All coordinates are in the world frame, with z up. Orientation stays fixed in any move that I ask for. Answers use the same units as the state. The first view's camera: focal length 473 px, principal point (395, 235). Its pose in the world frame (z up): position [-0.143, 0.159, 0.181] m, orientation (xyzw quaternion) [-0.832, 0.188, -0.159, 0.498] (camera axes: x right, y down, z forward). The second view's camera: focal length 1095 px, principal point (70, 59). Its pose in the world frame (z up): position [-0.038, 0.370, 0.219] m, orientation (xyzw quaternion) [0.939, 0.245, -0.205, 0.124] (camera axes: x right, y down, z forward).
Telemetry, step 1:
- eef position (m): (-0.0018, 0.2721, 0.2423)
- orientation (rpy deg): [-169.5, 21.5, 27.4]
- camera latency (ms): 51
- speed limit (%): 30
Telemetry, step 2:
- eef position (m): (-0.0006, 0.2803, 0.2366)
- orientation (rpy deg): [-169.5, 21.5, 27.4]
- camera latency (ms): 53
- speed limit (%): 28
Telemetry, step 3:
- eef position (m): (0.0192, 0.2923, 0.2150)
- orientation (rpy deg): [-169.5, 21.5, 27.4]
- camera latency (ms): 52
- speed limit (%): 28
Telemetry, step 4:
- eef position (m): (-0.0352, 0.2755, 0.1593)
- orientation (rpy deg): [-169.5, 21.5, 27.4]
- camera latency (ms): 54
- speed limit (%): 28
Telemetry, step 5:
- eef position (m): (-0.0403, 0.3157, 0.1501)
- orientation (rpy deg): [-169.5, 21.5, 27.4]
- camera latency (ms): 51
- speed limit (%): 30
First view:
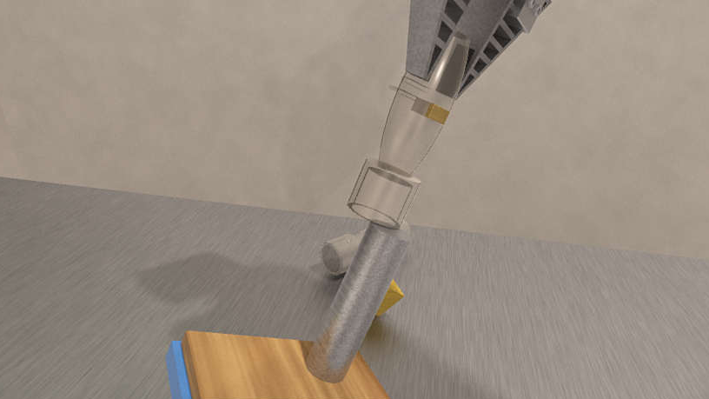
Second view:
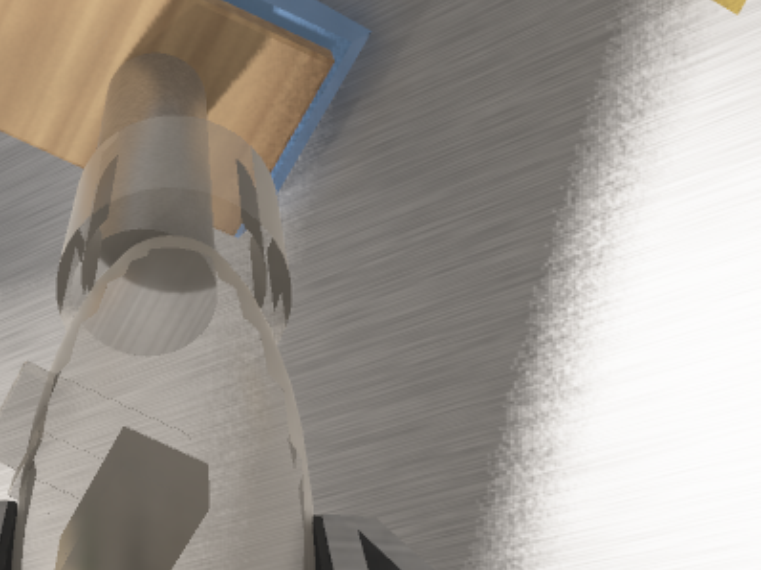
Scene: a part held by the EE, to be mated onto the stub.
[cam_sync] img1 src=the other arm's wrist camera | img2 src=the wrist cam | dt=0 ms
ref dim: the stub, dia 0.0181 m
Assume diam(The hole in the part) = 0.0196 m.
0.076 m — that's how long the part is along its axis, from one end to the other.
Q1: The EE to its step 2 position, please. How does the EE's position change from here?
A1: (0.0397, -0.0354, 0.0865)

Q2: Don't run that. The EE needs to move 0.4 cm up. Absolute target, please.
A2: (-0.0403, 0.3157, 0.1541)

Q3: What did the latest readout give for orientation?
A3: [-169.5, 21.5, 27.4]
